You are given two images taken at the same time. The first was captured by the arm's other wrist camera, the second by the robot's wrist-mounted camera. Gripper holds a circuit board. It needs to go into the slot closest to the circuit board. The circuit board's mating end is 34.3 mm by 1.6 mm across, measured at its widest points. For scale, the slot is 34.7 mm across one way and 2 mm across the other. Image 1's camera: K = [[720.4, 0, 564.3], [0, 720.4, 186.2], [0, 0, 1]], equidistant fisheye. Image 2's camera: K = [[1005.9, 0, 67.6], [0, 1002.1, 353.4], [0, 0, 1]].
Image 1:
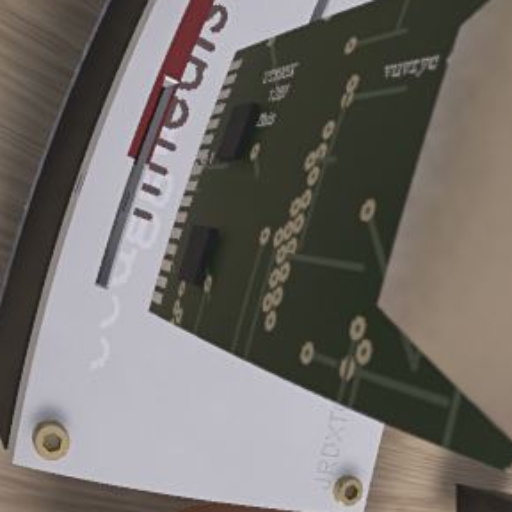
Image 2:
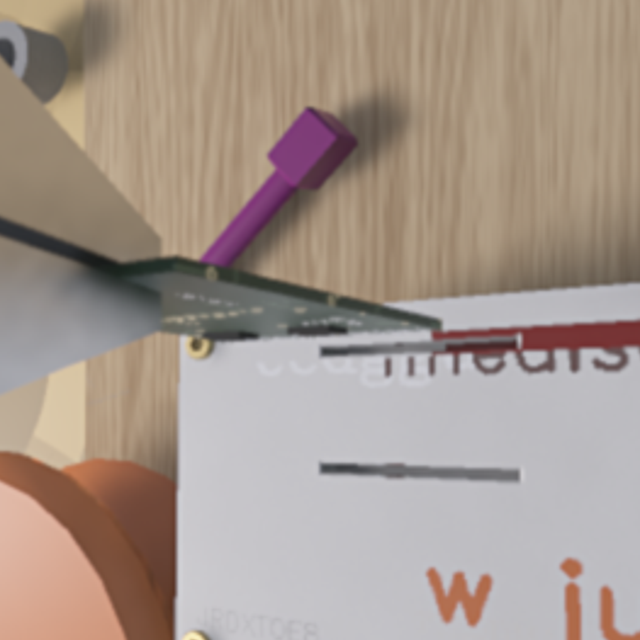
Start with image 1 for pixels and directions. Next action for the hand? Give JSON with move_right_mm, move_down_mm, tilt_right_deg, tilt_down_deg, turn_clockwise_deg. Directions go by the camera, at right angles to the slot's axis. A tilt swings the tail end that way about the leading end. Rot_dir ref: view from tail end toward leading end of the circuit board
{"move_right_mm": -0.1, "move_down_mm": -0.1, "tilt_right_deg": 0, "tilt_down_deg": 0, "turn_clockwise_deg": 0}
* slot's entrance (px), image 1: (133, 180)
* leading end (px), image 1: (194, 179)
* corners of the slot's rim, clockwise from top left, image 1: (165, 78), (175, 83), (106, 287), (95, 283)
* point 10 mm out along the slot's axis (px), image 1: (150, 180)
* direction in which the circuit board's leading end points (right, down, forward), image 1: [-0.76, 0.00, 0.65]
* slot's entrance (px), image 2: (412, 347)
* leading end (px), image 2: (329, 331)
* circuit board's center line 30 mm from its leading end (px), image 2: (217, 311)
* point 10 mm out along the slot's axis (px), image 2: (387, 342)
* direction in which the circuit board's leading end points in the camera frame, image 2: [0.67, 0.07, 0.74]
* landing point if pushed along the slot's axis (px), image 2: (412, 347)
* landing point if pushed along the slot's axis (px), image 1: (134, 180)
